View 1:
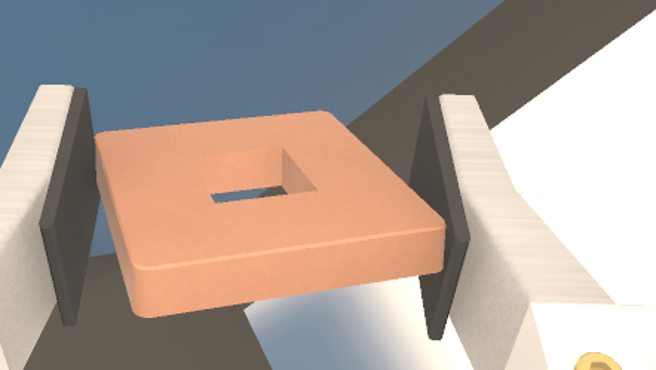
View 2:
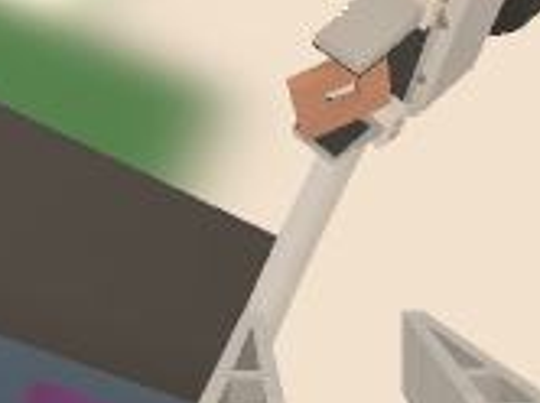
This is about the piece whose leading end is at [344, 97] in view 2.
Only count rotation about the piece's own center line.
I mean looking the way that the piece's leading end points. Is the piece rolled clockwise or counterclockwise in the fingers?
Clockwise
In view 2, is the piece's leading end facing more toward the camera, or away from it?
Toward
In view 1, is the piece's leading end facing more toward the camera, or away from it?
Toward
